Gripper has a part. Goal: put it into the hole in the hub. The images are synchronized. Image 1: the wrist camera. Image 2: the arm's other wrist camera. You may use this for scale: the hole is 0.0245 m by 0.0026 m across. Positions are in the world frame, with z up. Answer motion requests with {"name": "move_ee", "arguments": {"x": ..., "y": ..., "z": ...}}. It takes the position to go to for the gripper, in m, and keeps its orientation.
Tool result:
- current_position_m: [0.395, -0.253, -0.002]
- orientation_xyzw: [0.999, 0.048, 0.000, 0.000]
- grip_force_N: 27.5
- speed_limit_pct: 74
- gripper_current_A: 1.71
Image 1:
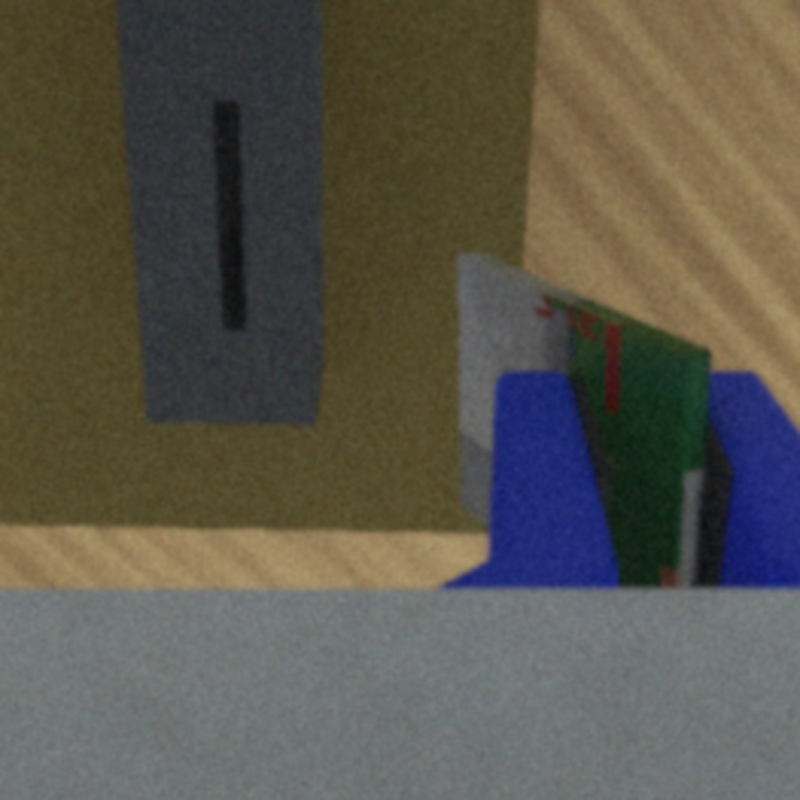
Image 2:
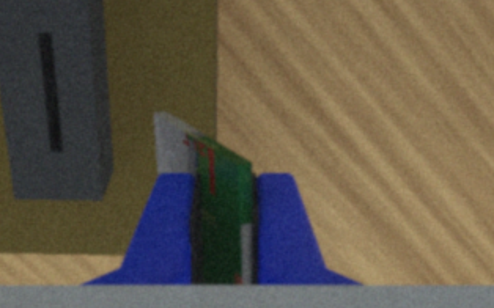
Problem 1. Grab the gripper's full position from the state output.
[0.395, -0.253, -0.002]
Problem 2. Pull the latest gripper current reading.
1.71 A
